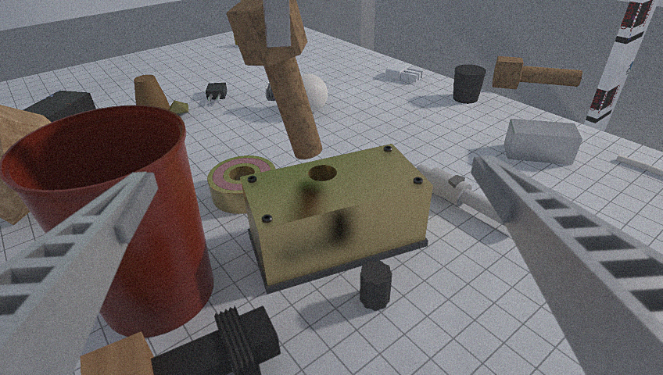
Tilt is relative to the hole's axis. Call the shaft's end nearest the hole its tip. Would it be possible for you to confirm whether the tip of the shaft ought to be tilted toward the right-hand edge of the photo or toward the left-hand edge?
It ought to be tilted toward the left-hand edge.
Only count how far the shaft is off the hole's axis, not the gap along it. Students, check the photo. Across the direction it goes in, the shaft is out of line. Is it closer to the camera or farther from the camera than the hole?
Farther
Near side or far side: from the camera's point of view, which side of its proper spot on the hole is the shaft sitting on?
Far side
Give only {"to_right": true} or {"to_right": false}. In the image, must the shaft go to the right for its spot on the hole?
{"to_right": true}
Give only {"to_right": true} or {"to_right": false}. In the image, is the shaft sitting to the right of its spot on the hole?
{"to_right": false}
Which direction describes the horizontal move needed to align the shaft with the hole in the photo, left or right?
Right
